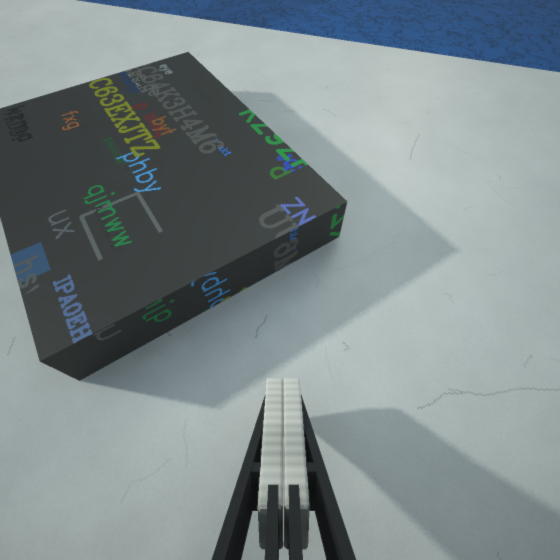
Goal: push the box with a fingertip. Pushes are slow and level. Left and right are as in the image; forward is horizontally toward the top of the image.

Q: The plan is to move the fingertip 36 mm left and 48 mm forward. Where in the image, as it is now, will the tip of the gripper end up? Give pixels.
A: (188, 267)

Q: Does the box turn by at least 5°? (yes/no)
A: no

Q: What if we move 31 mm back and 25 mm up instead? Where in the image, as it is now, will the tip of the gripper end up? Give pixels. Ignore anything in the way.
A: (284, 531)

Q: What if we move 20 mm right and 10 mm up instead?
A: (352, 386)

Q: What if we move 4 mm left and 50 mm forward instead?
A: (273, 262)
